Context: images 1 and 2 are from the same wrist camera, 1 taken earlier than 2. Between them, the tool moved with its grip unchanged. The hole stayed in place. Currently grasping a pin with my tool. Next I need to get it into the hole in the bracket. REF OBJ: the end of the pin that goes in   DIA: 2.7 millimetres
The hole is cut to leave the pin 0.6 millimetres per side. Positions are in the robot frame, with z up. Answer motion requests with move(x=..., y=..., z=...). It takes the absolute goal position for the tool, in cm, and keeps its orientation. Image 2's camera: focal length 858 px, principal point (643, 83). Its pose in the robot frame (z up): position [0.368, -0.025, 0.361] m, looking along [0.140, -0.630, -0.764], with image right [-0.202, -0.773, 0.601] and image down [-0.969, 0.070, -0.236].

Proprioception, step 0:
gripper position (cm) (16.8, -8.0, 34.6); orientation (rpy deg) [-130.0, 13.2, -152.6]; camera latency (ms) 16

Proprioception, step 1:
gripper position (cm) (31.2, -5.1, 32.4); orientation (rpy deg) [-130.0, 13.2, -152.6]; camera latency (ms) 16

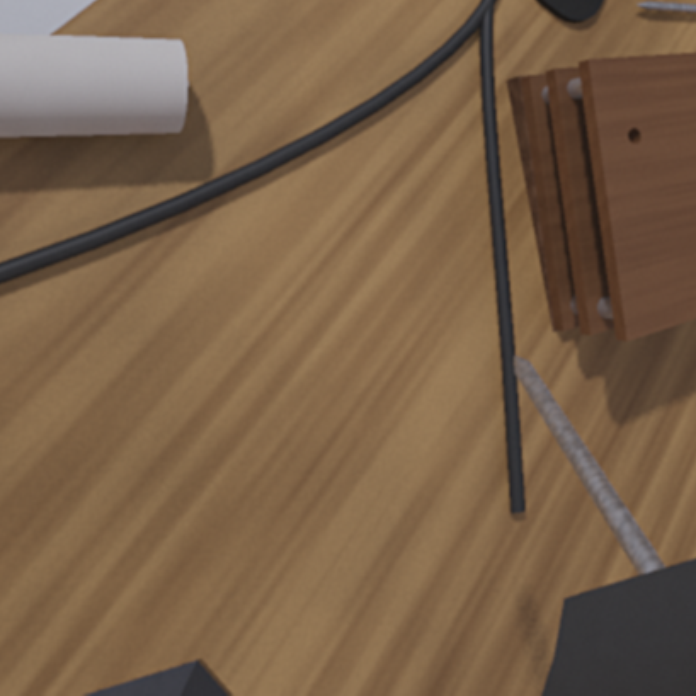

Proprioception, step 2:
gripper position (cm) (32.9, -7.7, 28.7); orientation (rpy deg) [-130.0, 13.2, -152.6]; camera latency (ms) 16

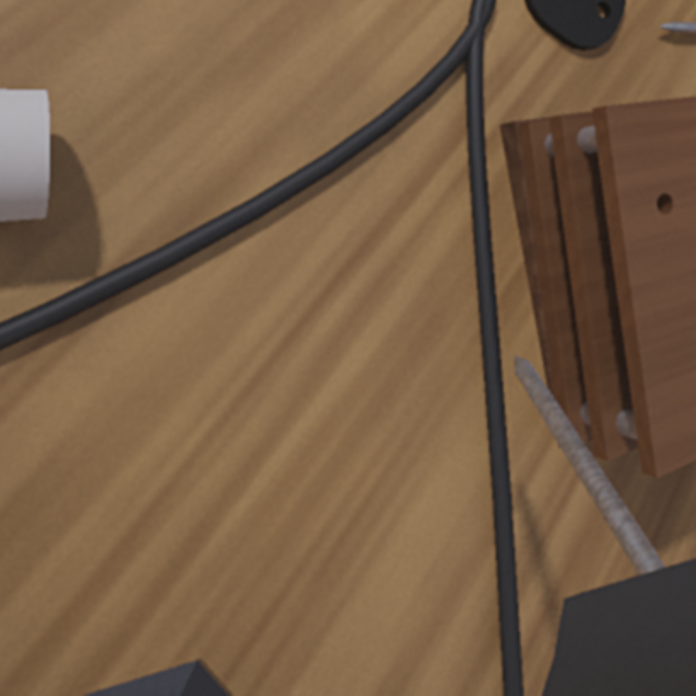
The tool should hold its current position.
move(x=32.9, y=-7.7, z=28.7)
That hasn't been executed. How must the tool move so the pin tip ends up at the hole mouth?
move(x=34.7, y=-11.2, z=28.8)
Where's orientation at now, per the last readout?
[-130.0, 13.2, -152.6]
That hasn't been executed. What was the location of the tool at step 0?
(16.8, -8.0, 34.6)
